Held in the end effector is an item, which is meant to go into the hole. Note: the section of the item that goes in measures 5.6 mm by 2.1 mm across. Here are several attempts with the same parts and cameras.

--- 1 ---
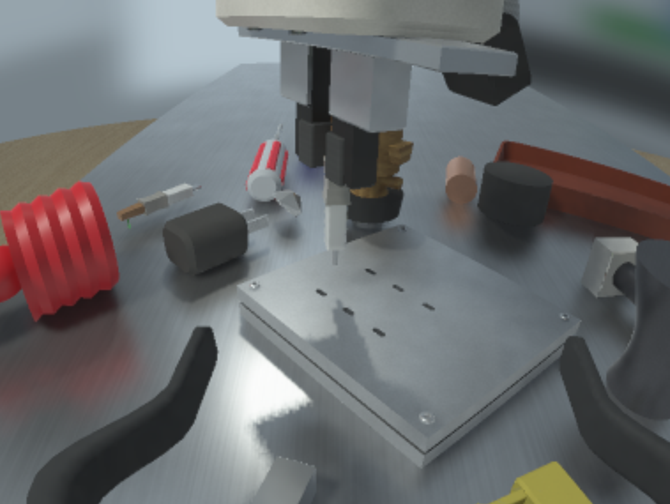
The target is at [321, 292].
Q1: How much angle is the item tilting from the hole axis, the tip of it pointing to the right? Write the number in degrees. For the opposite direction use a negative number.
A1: 0

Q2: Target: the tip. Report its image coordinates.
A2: [334, 262]

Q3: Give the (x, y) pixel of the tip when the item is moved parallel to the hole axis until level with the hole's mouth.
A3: [334, 287]

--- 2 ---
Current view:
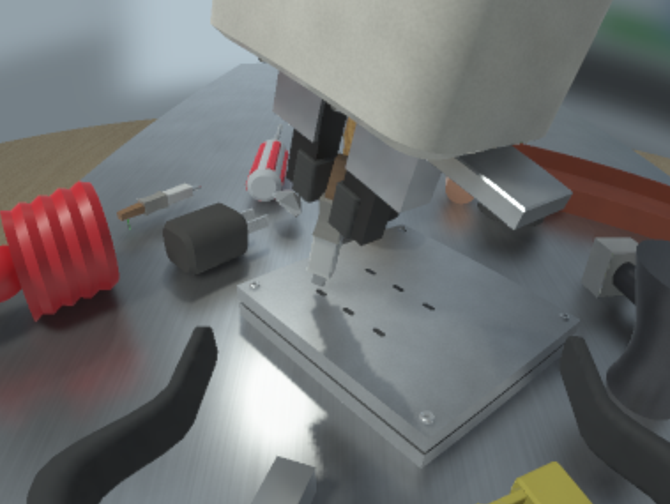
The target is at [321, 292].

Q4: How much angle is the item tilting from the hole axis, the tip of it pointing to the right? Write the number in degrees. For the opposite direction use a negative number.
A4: -9

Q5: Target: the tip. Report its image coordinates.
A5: [318, 283]

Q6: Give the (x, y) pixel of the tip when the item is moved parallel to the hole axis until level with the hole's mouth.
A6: [318, 290]

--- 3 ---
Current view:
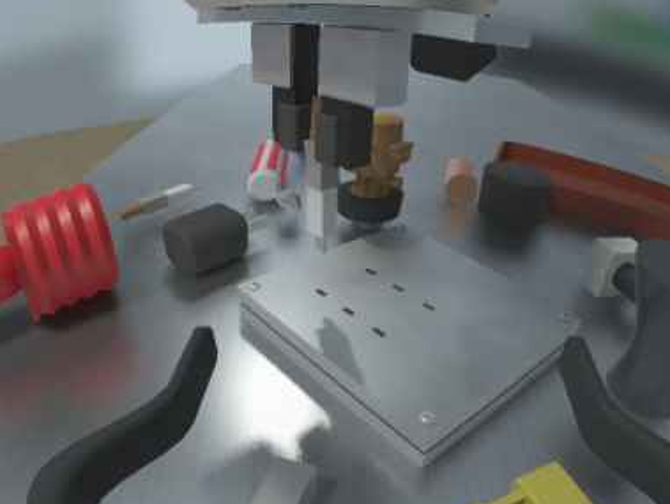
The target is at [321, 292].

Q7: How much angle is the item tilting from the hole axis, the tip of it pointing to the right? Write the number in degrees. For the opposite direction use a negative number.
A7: 0

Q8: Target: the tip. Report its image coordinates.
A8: [321, 249]

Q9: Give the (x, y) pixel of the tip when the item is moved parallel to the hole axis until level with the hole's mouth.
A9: [321, 292]

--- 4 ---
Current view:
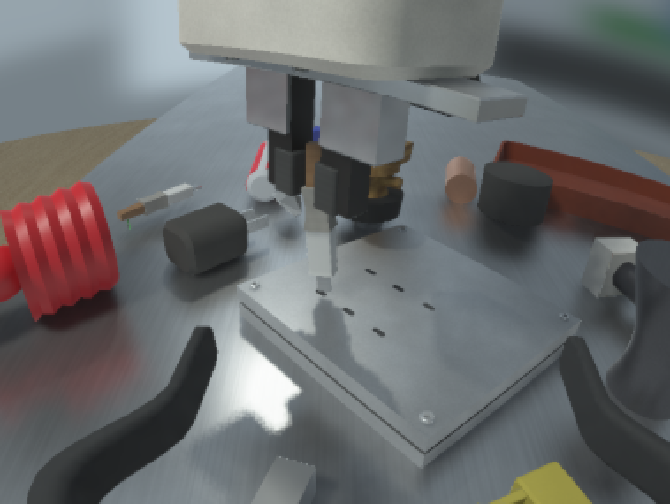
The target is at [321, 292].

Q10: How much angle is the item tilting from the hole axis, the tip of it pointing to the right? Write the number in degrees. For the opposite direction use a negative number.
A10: 3

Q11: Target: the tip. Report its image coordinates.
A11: [324, 290]

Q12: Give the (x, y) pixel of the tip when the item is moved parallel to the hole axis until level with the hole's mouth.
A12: [324, 296]

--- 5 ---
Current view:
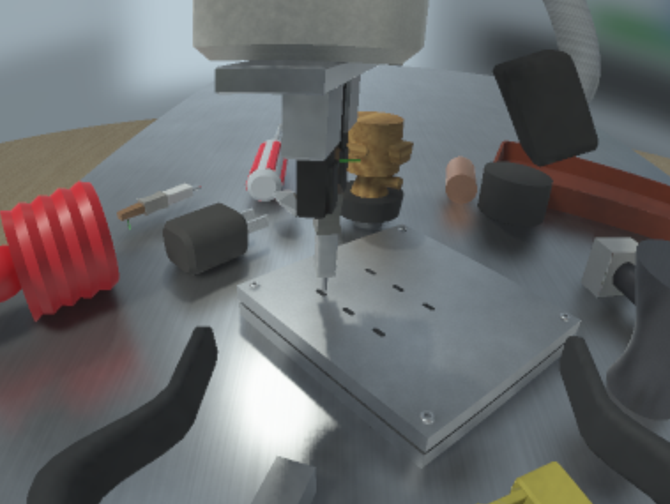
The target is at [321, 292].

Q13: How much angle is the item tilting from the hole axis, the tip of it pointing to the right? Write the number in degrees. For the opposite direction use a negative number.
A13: -2

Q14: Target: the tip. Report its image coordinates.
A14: [323, 287]

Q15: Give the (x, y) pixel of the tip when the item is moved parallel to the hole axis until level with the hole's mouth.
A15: [323, 293]
